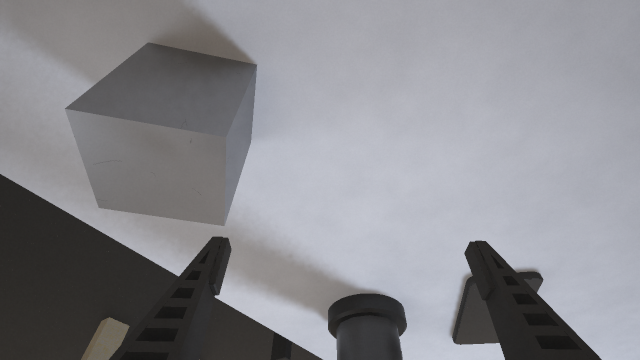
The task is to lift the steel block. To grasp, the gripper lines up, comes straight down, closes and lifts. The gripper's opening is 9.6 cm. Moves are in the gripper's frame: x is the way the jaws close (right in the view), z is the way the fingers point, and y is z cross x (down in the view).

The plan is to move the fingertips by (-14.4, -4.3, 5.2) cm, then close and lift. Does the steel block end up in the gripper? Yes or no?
No

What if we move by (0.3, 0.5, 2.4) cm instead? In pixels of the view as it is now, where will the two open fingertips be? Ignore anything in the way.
(249, 208) and (452, 211)

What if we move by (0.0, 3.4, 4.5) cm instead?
(258, 218) and (424, 221)
